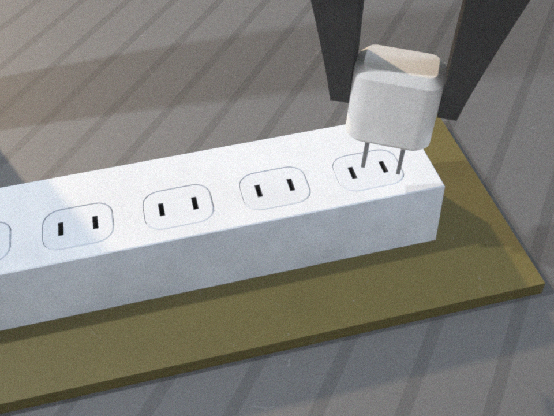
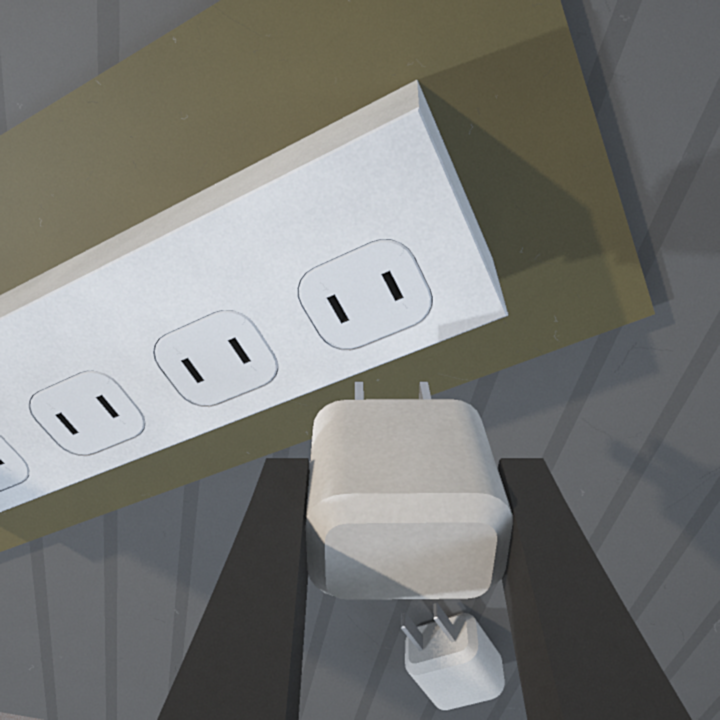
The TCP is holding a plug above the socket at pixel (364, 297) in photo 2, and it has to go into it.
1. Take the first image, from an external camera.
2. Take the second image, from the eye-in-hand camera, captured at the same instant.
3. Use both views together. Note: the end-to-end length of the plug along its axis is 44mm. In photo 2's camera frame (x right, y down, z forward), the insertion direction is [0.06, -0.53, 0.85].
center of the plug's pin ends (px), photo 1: [381, 166]
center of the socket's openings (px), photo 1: [367, 169]
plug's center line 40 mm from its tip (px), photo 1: [399, 72]
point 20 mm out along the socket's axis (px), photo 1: [370, 130]
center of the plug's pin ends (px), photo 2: [390, 394]
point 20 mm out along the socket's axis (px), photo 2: [358, 346]
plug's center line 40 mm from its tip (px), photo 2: [407, 540]
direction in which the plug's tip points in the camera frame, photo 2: [-0.02, -0.48, 0.88]
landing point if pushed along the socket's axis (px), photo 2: [392, 354]
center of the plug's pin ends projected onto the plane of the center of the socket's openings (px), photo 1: [378, 196]
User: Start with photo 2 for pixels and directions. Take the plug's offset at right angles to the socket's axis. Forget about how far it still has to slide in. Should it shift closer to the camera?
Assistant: Yes
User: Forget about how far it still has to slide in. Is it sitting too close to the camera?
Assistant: No
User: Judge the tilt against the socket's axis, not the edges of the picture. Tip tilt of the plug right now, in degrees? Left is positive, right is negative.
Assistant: +5°
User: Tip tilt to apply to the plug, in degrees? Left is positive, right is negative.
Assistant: -5°
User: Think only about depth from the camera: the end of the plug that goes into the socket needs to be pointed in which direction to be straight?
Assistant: Toward the camera
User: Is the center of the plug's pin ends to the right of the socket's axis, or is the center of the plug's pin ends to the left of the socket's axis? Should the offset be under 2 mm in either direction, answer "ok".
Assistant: right
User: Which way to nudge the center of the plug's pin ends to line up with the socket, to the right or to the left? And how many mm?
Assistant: left, 7 mm
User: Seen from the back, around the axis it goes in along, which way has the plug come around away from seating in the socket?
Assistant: Clockwise
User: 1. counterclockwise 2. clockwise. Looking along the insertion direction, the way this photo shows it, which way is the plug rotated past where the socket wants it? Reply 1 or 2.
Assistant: 2
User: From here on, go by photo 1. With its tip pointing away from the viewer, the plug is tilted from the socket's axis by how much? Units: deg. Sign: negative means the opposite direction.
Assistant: -3
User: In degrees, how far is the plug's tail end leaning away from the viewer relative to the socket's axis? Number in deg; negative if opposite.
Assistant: 3
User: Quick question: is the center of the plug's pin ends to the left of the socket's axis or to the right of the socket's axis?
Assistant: right
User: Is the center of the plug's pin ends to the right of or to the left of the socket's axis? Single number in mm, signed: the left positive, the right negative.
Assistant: -5
